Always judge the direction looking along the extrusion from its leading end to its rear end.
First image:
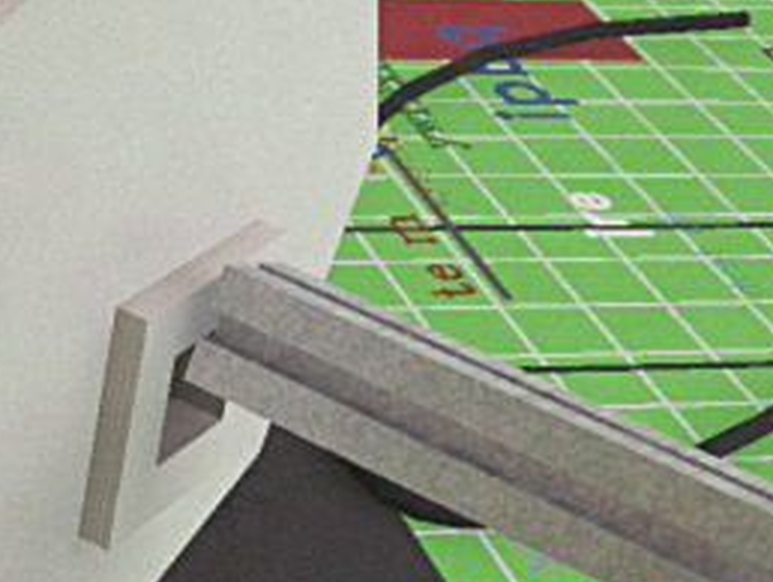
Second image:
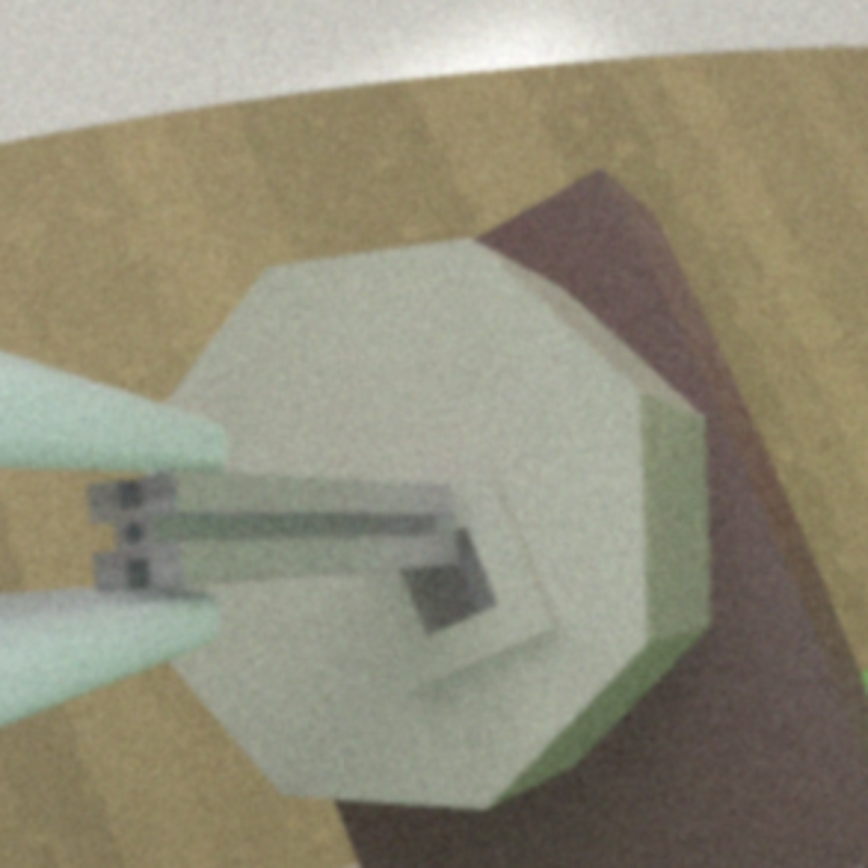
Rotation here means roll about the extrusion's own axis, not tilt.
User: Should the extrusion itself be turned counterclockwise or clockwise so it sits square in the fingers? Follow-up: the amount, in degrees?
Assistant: Counterclockwise, 10°
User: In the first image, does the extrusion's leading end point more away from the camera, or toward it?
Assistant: Away
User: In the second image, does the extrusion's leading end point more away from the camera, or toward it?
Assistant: Away
